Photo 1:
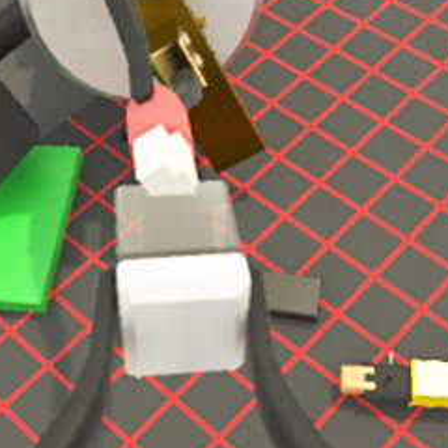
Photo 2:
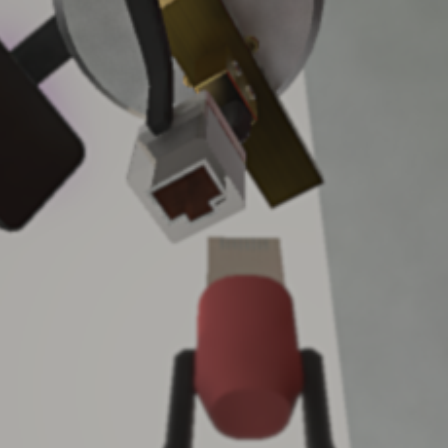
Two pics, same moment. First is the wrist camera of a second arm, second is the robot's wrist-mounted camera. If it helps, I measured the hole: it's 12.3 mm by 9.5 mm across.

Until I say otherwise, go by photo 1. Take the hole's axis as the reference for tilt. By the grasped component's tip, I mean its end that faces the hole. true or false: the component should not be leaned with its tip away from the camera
false

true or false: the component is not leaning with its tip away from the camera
true

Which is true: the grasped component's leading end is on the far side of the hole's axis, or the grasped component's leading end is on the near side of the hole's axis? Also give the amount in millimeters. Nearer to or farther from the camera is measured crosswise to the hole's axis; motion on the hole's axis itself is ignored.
11.9 mm to the far side

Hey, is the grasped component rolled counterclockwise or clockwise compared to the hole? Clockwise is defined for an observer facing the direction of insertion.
Clockwise
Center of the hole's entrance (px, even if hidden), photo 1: (171, 230)
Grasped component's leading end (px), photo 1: (167, 191)
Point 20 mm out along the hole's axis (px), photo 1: (162, 163)
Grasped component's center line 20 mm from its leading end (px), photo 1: (160, 141)
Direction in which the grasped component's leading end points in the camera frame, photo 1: [0.09, 0.67, -0.74]
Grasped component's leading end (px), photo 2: (243, 254)
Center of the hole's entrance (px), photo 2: (186, 193)
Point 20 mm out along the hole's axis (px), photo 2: (180, 249)
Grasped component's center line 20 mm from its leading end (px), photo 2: (246, 328)
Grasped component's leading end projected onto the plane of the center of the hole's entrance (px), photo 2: (243, 171)
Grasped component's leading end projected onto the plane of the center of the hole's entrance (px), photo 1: (180, 286)

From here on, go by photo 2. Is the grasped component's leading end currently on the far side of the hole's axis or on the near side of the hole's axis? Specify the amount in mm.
5.5 mm to the near side

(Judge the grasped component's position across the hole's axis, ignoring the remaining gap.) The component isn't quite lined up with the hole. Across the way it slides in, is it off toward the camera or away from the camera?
toward
